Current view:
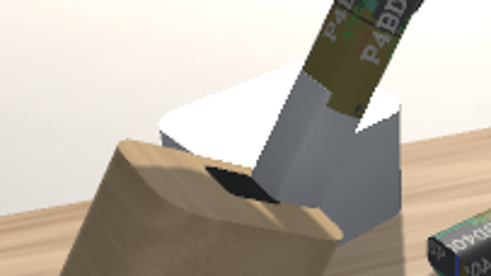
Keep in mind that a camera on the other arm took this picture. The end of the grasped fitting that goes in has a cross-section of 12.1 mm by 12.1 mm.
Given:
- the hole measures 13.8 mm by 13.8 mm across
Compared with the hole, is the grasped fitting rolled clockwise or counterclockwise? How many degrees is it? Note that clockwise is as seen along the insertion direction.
1° counterclockwise
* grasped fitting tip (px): [283, 192]
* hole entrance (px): [242, 185]
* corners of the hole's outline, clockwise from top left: [199, 163], [254, 176], [285, 206], [229, 194]
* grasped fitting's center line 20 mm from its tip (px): [325, 106]
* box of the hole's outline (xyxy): [199, 163, 285, 206]
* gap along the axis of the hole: 2.3 mm
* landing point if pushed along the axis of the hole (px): [279, 201]
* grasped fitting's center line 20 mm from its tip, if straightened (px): [325, 106]
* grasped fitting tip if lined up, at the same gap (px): [247, 175]
